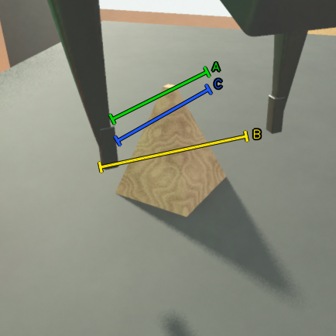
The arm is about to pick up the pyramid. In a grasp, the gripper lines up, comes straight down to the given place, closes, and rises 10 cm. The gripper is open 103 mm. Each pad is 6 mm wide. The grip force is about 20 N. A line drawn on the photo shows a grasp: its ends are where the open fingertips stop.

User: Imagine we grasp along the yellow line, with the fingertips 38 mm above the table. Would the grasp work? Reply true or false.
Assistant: false
